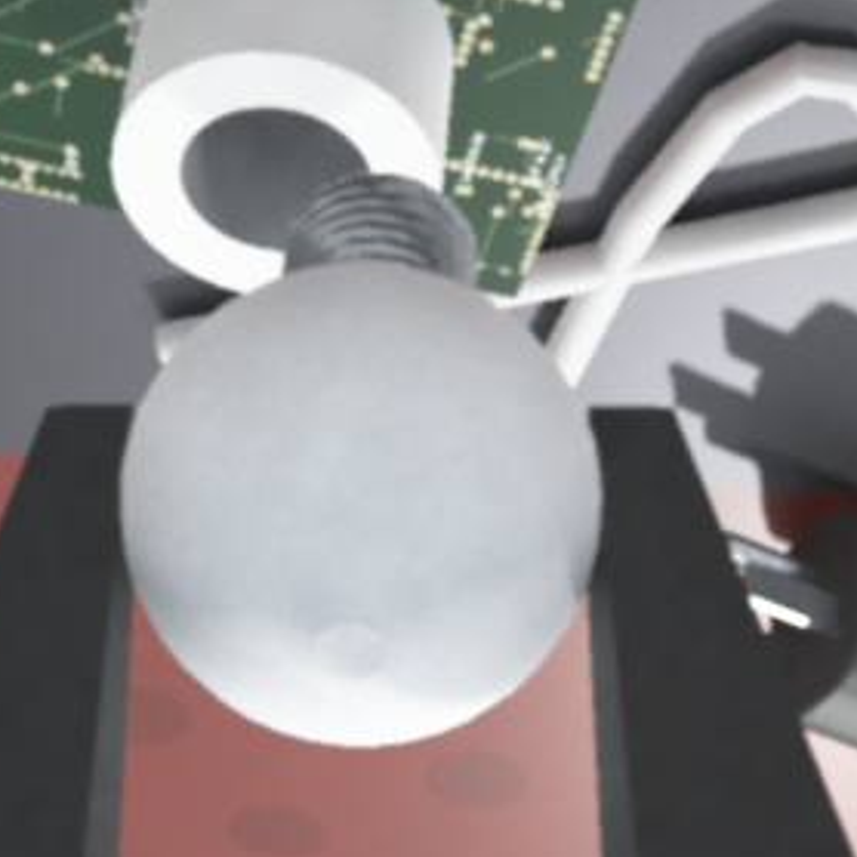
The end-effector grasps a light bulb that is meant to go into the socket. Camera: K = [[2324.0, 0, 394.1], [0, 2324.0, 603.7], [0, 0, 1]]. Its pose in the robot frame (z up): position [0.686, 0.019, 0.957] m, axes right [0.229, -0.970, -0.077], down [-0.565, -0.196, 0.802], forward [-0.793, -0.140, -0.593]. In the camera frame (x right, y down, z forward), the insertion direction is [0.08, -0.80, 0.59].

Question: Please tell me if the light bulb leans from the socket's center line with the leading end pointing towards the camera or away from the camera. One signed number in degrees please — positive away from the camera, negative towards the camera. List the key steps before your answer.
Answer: Leading end at (380, 254)
30 mm back along its center line: (362, 492)
If it were straight, that would be at (342, 591)
The difference has a component of 84.2 px towards the camera
At about 9.84 px/mm, that's 84.2 / 9.84 = 8.6 mm
Its back end leans asin(8.6 / 30) = 17° that way, so its leading end points away from the camera
Answer: 17
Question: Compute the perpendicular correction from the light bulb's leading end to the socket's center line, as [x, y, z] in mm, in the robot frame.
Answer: [-4.8, 7.7, 0.0]
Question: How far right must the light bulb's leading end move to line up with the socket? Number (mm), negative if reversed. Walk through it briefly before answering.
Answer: Leading end at (380, 254), socket at (276, 182)
Gap along the axis ≈ 9.9 mm
Pushed straight in, it lands at (391, 159)
Its miss has a component of 110.6 px right
Scale that way ≈ 13.47 px/mm
Offset = 110.6 / 13.47 = 8.2 mm
Answer: -8.2
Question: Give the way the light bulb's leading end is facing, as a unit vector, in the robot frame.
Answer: [-0.28, -0.02, -0.96]
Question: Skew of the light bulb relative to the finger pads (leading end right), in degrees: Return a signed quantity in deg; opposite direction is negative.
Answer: 2
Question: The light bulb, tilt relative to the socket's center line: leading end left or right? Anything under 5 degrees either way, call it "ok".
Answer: ok
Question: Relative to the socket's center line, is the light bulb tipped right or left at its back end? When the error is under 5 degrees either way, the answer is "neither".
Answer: neither
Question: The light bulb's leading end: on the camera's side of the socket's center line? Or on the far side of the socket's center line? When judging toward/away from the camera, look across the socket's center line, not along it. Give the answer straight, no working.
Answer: camera's side
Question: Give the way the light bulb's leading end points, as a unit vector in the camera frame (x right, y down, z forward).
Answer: [0.03, -0.60, 0.80]
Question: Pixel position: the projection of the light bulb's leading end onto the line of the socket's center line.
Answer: (261, 276)
